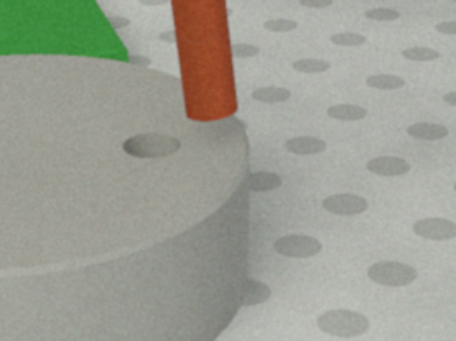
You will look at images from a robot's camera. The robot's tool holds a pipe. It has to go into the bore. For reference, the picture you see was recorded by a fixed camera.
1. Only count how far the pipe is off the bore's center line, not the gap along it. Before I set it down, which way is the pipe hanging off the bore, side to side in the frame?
Right
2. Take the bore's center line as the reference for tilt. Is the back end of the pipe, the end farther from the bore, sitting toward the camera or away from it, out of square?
Away from it
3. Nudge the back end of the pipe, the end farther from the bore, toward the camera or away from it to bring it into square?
Toward the camera
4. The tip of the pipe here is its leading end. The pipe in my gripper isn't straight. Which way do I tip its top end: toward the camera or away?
Toward the camera.
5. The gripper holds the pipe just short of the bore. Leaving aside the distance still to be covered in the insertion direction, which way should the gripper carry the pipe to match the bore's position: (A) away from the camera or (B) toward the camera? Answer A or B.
A
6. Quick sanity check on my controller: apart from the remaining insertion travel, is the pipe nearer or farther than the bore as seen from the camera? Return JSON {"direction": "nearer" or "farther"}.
{"direction": "nearer"}
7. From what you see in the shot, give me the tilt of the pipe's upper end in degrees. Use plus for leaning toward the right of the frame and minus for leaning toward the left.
-7°
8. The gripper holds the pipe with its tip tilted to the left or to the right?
The tip is tilted to the right.
